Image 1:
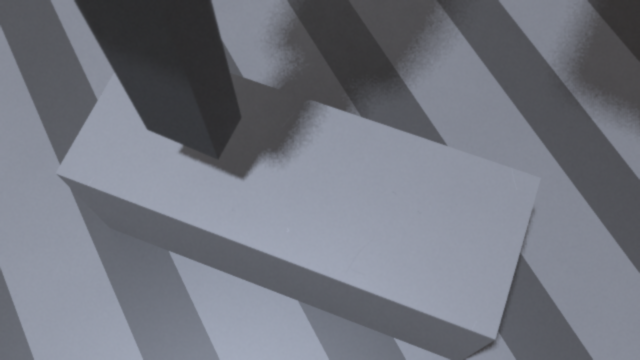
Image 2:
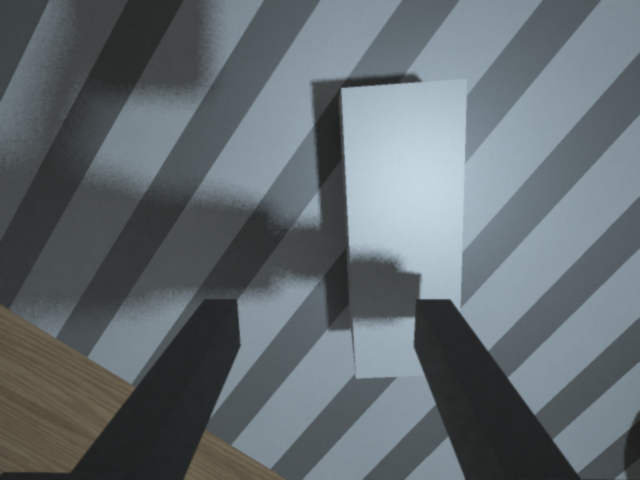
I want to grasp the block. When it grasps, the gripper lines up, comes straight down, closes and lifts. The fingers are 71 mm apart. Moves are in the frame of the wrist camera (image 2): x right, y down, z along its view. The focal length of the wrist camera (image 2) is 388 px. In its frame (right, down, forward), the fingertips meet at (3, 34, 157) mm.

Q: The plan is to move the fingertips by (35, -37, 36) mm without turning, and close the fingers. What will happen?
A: It's held firmly, and lifts cleanly.

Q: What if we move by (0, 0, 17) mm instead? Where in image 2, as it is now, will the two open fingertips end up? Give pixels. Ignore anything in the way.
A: (247, 314) and (405, 314)

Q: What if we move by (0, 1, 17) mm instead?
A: (246, 317) and (405, 317)

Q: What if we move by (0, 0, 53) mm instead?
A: (260, 301) and (391, 301)

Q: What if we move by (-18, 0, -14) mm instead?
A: (181, 331) and (373, 331)

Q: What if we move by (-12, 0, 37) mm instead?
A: (231, 308) and (373, 308)

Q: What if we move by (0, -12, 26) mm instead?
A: (250, 286) and (401, 286)

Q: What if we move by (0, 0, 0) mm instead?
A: (239, 322) and (414, 322)
